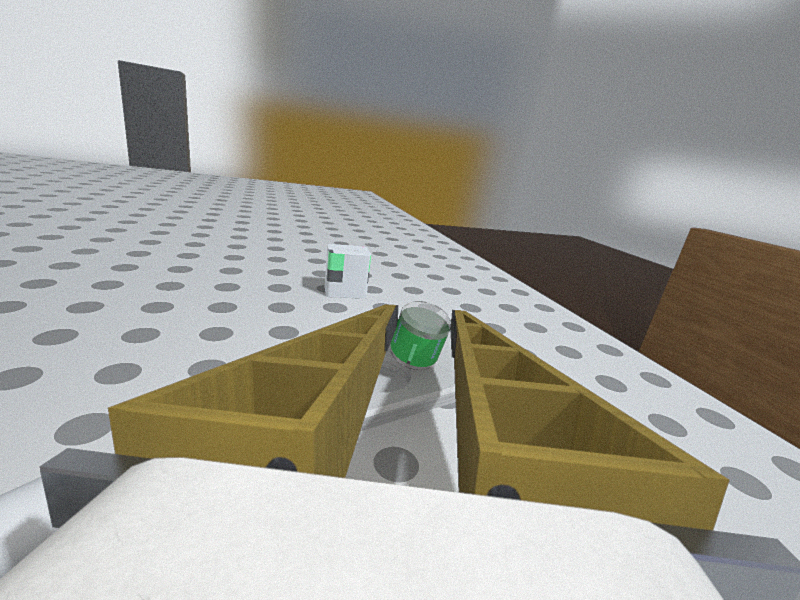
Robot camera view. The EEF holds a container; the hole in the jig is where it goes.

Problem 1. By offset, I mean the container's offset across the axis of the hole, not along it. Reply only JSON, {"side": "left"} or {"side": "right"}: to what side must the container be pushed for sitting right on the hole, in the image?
{"side": "left"}

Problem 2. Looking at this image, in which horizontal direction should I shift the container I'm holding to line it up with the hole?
To the left.

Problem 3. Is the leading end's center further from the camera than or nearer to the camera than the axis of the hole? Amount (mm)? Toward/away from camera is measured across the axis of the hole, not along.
further, 16.0 mm

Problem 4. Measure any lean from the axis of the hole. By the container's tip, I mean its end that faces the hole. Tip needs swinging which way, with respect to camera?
Toward the camera.

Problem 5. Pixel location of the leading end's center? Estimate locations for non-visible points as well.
(412, 355)

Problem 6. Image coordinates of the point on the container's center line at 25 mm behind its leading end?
(427, 314)

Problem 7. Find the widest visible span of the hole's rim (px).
69 px

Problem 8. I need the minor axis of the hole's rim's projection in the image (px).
38 px

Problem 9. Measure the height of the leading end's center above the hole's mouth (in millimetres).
2.4 mm

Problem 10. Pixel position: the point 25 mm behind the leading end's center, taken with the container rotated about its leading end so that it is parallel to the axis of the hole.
(420, 308)

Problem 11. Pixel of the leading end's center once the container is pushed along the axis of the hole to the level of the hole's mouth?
(411, 359)
